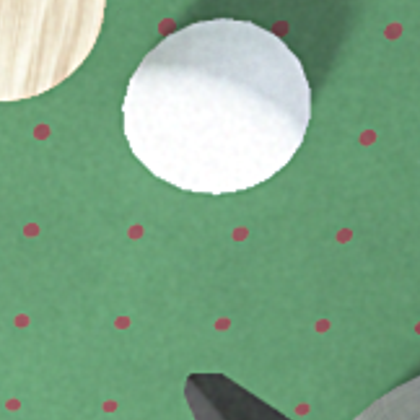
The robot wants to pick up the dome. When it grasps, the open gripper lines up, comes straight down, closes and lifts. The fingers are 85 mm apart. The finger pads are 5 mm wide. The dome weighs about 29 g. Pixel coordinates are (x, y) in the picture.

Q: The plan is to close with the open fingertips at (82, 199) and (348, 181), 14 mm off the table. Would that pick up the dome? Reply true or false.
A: false
